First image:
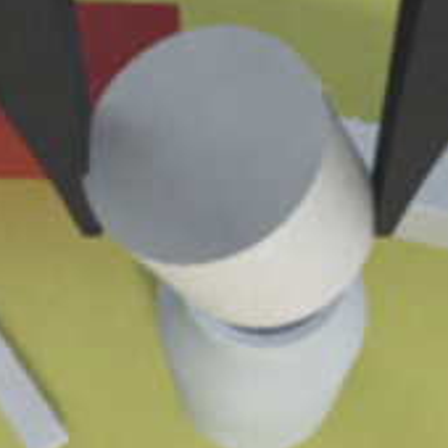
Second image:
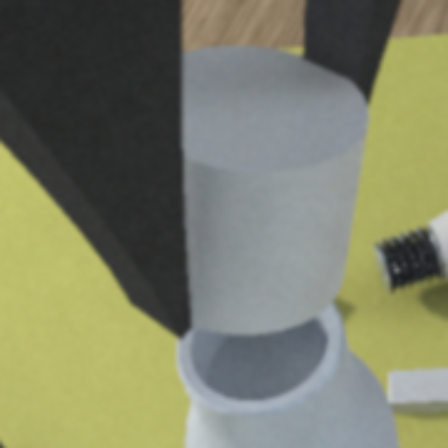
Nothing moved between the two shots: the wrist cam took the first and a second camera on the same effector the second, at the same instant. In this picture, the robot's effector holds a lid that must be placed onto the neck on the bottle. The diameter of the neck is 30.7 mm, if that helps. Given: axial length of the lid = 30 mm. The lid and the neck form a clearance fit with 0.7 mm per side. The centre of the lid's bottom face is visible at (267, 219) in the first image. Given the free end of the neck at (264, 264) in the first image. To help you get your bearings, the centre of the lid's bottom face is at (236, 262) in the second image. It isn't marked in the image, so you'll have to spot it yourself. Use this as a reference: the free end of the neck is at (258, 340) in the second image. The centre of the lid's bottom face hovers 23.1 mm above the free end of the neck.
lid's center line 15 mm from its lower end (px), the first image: (236, 183)
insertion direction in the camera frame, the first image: [0.00, 0.27, 0.96]
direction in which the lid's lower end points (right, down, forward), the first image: [0.32, 0.32, 0.89]
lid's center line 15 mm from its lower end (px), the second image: (243, 187)
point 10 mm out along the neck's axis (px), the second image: (248, 307)
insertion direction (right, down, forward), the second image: [0.19, 0.61, 0.77]
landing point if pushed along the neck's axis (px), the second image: (263, 342)
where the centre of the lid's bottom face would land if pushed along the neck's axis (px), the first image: (264, 259)

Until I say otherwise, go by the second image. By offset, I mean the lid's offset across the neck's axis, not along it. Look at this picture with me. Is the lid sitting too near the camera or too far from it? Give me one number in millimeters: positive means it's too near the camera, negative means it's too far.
+0.7 mm

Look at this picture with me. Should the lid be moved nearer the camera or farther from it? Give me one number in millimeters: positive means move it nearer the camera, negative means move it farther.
-0.7 mm

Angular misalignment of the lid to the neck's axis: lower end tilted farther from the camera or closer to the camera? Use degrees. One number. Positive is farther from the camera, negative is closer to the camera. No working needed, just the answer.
-8

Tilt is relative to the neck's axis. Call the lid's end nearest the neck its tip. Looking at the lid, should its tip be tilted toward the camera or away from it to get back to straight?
away
